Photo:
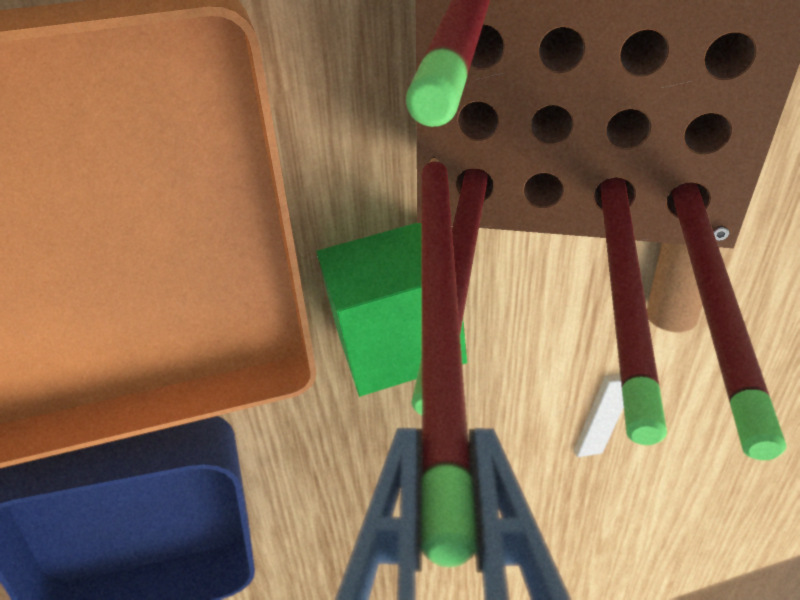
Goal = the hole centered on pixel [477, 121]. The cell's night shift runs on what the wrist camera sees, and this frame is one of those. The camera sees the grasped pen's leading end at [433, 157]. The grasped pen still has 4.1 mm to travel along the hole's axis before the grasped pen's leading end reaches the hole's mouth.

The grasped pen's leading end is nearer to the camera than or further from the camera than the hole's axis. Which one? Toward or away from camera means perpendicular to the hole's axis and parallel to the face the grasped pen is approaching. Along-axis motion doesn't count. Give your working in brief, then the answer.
Leading end at [433, 157], hole at [477, 121]
Gap along the axis ≈ 4.1 mm
Pushed straight in, it lands at [435, 151]
Its miss has a component of 40.5 px further from the camera
Scale that way ≈ 3.1 px/mm
Offset = 40.5 / 3.1 = 13.1 mm
So: further
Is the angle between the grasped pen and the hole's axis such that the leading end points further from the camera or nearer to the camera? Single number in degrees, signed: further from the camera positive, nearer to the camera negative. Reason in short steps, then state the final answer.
Leading end at [433, 157]
50 mm back along its center line: [437, 242]
If it were straight, that would be at [404, 249]
The difference has a component of 13.7 px nearer to the camera
At about 3.39 px/mm, that's 13.7 / 3.39 = 4.0 mm
Its back end leans asin(4.0 / 50) = 5° that way, so its leading end points further from the camera
So: 5
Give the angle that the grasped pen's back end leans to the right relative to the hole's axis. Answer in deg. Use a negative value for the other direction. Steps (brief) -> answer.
Leading end at [433, 157]
50 mm back along its center line: [437, 242]
If it were straight, that would be at [404, 249]
The difference has a component of 30.2 px to the right
At about 4.12 px/mm, that's 30.2 / 4.12 = 7.3 mm
Its back end leans asin(7.3 / 50) = 8° that way, so its leading end points to the left
So: 8
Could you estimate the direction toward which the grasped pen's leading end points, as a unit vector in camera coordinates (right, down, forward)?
[0.03, -0.58, 0.81]
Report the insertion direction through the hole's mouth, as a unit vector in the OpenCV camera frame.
[0.19, -0.61, 0.77]
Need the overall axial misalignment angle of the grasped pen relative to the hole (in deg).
10
